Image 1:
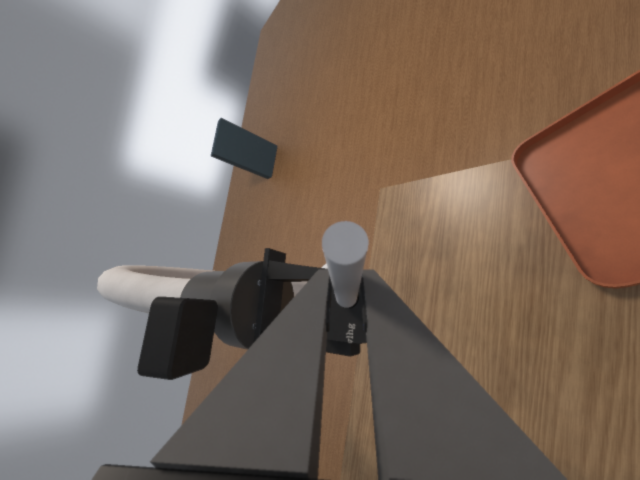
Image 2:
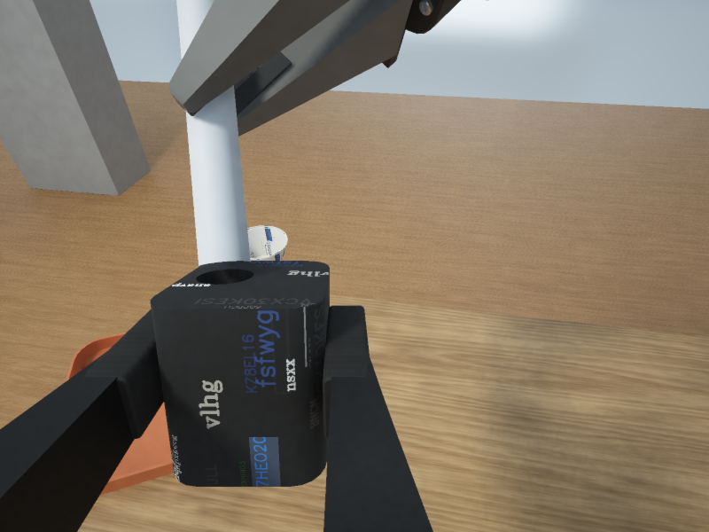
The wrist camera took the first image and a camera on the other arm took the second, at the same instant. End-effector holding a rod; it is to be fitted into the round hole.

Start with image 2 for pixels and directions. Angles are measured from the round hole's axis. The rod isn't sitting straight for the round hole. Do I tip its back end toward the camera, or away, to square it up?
Toward
